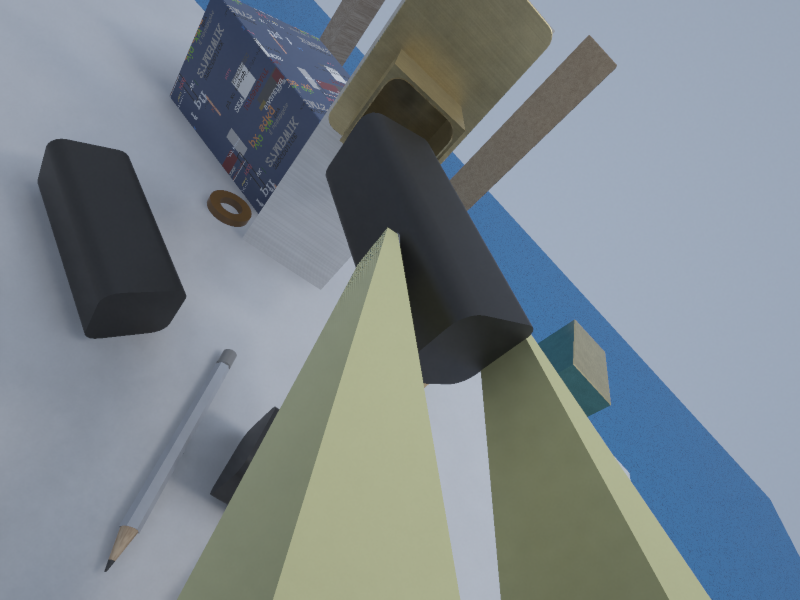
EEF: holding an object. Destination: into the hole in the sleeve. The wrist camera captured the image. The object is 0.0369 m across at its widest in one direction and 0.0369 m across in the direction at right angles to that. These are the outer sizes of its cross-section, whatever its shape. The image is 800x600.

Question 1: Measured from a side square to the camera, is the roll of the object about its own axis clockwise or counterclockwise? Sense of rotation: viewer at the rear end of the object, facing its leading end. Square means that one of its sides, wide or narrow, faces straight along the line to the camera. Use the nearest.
Counterclockwise
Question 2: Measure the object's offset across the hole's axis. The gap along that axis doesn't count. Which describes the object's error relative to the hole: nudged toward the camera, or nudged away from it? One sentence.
It's nudged away from the camera.
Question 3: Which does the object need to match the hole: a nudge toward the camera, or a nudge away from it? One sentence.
It needs a nudge toward the camera.
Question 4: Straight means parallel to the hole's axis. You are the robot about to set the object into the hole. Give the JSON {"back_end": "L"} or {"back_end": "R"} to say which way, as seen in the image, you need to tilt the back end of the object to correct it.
{"back_end": "L"}
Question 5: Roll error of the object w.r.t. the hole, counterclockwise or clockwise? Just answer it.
Counterclockwise
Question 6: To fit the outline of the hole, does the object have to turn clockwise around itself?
Yes
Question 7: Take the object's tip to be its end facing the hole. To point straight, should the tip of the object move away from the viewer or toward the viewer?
away
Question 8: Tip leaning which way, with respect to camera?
Toward the camera.
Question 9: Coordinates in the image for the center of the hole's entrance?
(401, 135)
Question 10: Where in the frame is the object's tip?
(378, 162)
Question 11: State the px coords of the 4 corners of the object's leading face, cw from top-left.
(368, 106), (436, 145), (386, 206), (319, 180)
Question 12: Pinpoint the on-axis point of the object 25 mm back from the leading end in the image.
(395, 201)
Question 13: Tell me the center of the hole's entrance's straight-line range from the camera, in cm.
20.5 cm
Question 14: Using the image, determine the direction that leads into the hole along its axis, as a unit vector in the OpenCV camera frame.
[0.07, -0.62, 0.78]
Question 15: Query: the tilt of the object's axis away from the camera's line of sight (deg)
40
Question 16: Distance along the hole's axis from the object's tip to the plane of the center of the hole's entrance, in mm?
20.8 mm
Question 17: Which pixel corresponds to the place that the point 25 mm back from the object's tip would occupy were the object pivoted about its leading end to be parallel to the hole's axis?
(370, 186)
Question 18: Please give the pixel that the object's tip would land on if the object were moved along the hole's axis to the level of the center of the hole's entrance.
(383, 146)
